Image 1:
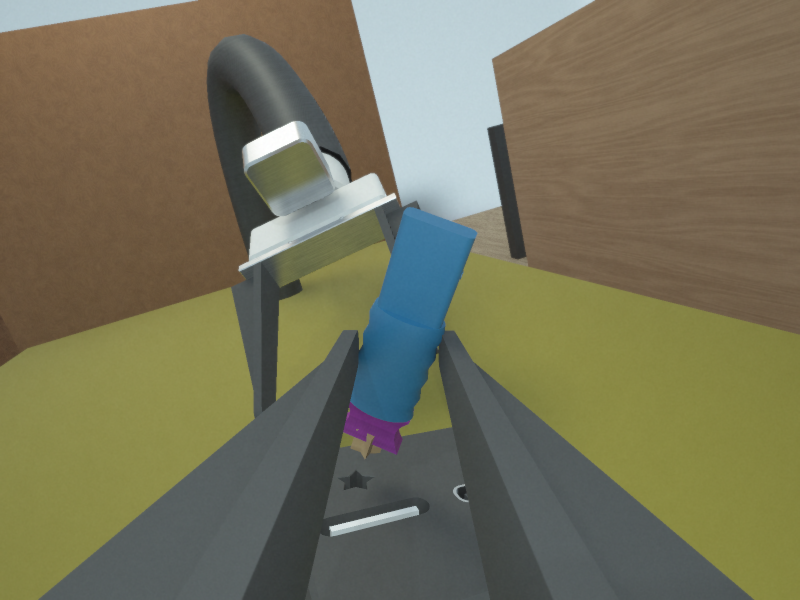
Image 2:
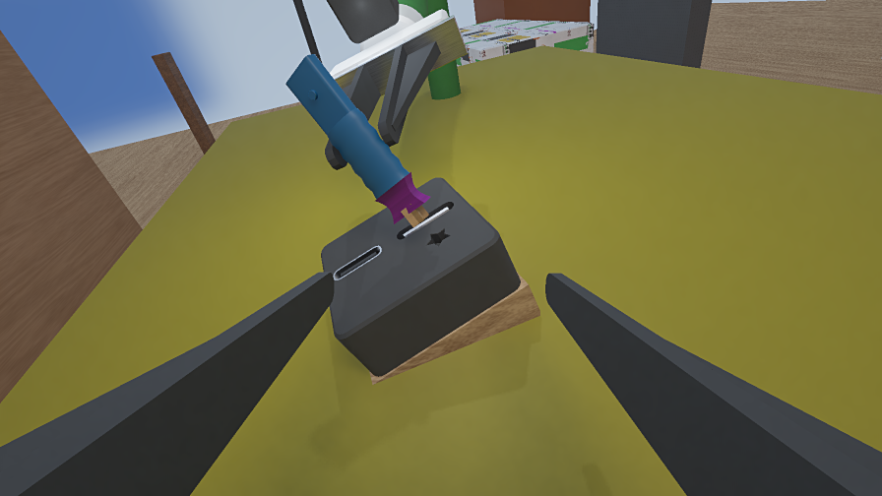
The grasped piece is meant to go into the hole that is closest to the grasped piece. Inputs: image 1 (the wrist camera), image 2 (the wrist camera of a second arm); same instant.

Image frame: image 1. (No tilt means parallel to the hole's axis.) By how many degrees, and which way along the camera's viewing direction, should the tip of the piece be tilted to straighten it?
22° toward the camera
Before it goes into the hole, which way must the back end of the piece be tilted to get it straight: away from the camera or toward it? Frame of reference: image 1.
The back end must be tilted 22° away from the camera.
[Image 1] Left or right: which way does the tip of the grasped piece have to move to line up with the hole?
left
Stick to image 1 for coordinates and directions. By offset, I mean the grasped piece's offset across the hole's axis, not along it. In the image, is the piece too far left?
No
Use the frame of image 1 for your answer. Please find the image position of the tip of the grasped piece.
(365, 447)
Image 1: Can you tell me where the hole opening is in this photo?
(355, 480)
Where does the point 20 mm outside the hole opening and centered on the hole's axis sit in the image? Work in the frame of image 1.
(355, 422)
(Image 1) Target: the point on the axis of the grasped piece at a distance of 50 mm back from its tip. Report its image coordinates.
(407, 322)
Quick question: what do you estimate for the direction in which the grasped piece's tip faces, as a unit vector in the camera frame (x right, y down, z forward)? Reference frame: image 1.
[-0.26, 0.82, 0.51]
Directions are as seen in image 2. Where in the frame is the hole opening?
(437, 237)
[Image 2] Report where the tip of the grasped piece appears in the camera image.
(420, 221)
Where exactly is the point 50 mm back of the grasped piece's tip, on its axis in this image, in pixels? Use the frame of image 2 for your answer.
(347, 129)
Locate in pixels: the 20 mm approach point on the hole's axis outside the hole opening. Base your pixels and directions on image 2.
(418, 204)
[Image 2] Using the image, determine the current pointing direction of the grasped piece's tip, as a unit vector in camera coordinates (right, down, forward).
[0.61, 0.77, 0.19]
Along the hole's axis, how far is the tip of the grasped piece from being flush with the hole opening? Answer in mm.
12 mm
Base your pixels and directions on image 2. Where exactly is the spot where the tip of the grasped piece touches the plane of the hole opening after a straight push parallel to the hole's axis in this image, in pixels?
(431, 240)
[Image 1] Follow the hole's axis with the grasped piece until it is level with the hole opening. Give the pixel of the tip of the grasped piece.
(365, 480)
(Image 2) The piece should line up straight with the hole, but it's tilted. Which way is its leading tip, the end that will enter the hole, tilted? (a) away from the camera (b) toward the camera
b
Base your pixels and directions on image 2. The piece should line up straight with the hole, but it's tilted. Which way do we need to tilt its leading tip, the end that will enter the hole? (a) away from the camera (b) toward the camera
a
